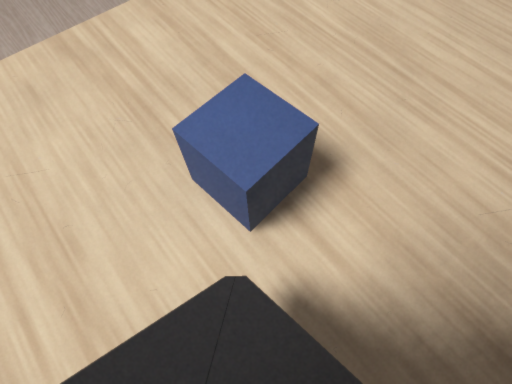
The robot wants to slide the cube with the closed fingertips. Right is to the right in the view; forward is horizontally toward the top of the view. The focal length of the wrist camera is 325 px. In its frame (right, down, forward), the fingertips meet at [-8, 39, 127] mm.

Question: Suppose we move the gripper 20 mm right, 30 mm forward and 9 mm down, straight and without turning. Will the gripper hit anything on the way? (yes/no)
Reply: no
